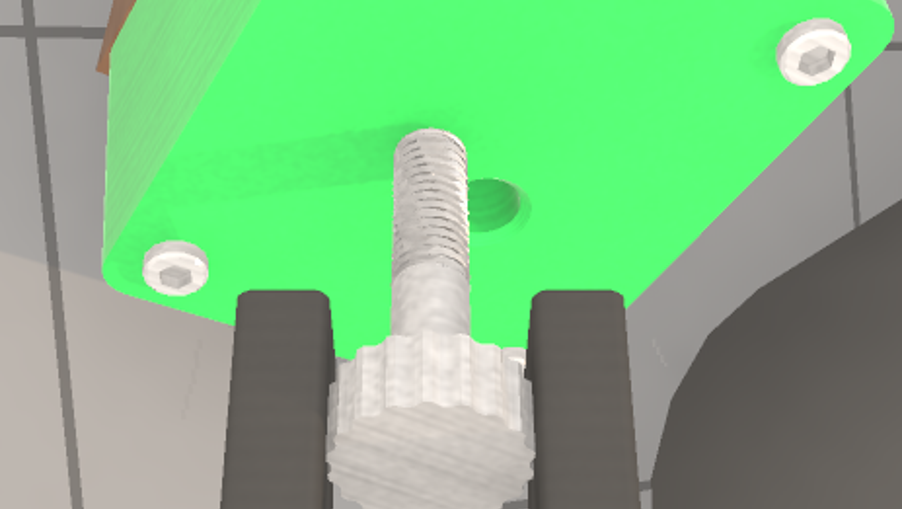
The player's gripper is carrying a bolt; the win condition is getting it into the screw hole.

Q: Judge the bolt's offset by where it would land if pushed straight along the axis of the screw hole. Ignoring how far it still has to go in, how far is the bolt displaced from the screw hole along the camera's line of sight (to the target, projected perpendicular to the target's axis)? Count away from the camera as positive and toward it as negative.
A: -8 mm
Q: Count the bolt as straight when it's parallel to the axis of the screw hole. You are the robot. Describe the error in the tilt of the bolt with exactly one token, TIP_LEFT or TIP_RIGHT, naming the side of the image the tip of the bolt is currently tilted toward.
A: TIP_RIGHT
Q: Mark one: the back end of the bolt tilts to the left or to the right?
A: left
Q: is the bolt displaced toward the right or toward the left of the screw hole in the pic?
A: toward the left
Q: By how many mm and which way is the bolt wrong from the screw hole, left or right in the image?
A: 4 mm left
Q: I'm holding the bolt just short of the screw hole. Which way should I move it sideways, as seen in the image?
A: Right.
